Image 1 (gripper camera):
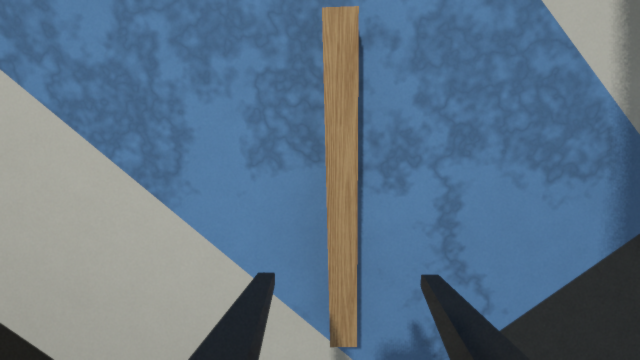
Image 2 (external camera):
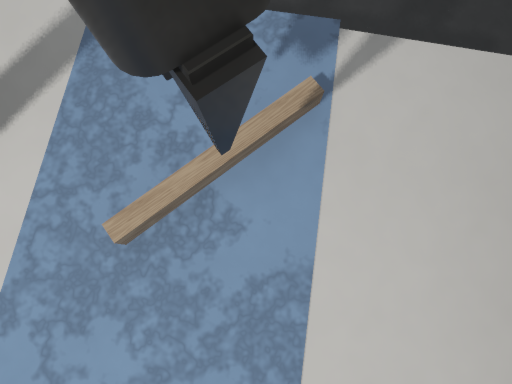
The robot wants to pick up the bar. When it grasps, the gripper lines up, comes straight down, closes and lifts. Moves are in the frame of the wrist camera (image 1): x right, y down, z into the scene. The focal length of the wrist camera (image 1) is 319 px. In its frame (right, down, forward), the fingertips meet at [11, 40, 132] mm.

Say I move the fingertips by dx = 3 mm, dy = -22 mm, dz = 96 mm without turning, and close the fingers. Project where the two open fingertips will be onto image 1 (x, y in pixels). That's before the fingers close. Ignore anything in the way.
[297, 205] and [382, 206]

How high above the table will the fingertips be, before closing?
30 mm

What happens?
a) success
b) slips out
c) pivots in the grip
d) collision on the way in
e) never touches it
e
